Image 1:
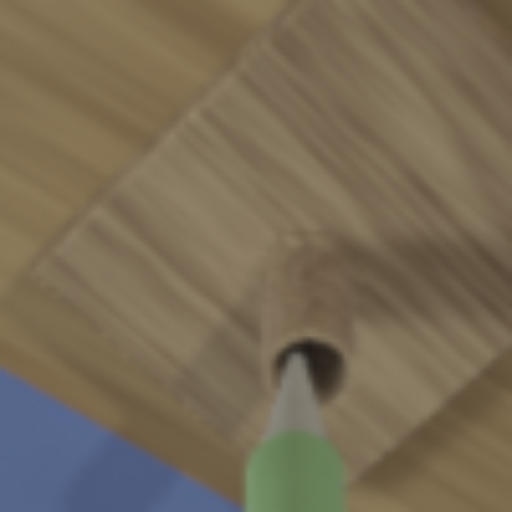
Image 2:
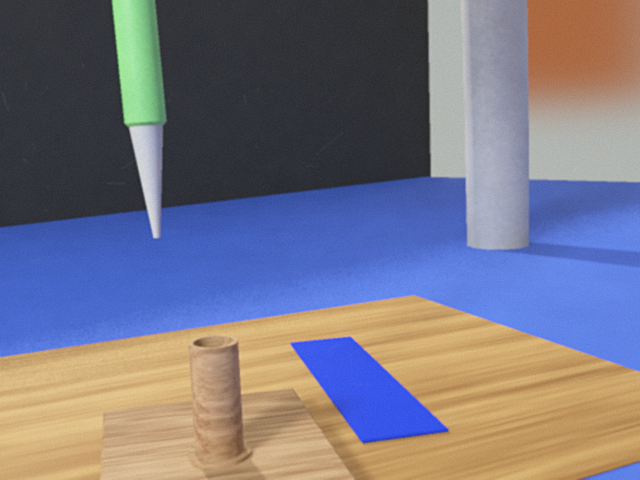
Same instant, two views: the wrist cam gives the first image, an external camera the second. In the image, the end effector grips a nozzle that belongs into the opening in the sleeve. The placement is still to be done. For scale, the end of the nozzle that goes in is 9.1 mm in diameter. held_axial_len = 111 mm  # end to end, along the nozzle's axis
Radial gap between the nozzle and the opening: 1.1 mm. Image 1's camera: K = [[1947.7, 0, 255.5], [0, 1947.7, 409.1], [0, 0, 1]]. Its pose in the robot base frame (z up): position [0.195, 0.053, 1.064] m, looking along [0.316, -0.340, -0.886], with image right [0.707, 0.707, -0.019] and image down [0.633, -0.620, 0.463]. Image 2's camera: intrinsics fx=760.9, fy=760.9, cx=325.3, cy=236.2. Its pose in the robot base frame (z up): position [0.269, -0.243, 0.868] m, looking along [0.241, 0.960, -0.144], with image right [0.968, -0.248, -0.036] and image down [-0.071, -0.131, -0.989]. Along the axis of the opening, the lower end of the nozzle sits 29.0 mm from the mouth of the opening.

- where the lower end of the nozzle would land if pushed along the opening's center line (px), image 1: (296, 270)
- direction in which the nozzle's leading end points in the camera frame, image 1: [0.02, -0.43, 0.90]
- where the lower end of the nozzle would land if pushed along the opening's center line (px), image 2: (163, 337)
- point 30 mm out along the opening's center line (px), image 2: (206, 235)

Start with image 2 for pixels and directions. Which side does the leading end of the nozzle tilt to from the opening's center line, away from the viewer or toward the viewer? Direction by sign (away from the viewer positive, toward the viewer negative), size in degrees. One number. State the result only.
-1
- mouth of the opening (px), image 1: (309, 373)
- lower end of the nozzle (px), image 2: (157, 237)

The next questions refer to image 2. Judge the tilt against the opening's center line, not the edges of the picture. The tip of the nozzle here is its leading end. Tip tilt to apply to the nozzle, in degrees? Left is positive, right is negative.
+2°

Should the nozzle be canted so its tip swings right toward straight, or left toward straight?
Left
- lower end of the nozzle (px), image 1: (296, 360)
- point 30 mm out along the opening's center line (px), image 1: (310, 474)
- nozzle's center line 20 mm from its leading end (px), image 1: (296, 427)
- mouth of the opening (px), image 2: (213, 341)

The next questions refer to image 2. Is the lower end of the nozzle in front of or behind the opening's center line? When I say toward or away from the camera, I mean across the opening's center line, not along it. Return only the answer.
behind

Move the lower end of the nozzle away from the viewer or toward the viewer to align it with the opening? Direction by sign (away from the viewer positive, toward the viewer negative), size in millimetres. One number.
-9
